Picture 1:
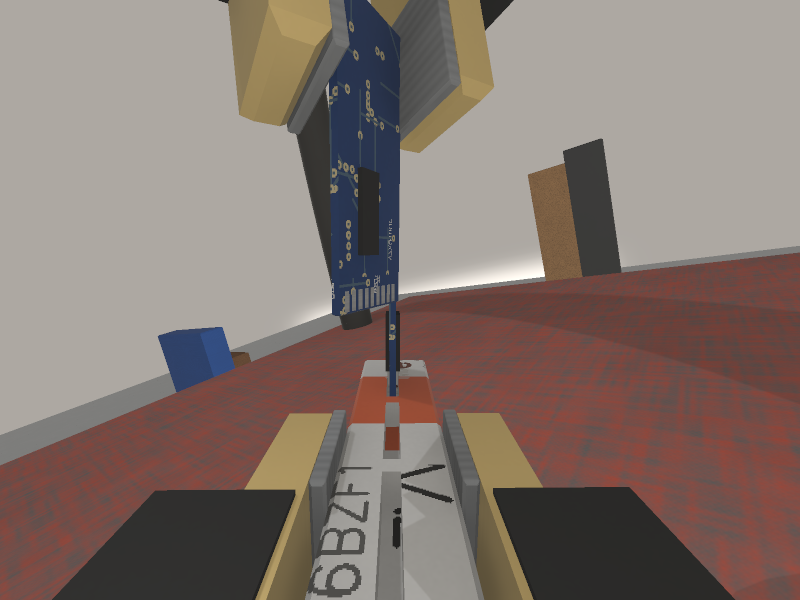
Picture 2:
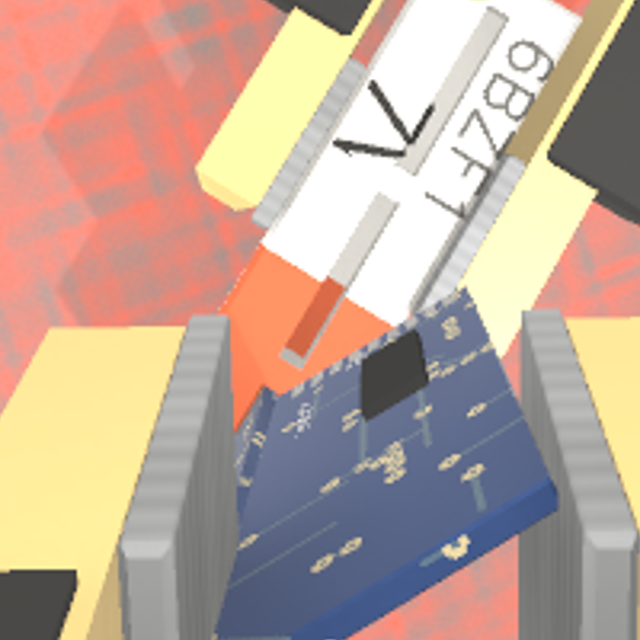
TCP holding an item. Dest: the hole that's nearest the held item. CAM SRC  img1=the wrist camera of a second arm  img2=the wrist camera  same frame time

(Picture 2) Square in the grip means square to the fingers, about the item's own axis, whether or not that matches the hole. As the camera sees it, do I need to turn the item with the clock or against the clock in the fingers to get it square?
with

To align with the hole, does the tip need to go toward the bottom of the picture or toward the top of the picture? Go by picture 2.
Up

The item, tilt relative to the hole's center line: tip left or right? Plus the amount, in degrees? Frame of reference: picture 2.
1 deg right

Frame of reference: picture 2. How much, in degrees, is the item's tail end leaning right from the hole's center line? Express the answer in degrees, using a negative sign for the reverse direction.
-1

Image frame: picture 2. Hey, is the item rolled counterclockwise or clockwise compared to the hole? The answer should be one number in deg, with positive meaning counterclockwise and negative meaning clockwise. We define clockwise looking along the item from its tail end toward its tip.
-29

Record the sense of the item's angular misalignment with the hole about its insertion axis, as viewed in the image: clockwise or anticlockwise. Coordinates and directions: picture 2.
clockwise

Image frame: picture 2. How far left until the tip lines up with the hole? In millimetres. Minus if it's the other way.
+4

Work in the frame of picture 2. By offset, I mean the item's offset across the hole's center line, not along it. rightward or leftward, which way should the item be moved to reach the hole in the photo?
leftward
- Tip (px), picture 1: [369, 307]
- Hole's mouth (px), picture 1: [392, 426]
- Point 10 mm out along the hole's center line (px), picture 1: [392, 379]
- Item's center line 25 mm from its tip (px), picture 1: [369, 171]
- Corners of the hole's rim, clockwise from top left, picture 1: [385, 402], [399, 402], [400, 458], [382, 458]
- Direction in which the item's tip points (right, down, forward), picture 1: [-0.01, 0.99, 0.14]
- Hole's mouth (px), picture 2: [339, 279]
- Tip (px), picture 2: [375, 347]
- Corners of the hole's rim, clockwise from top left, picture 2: [377, 190], [400, 204], [301, 370], [278, 356]
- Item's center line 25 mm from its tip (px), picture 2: [377, 430]
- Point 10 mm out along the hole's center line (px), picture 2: [338, 295]
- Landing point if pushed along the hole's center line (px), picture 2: [371, 299]
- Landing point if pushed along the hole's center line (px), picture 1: [370, 426]
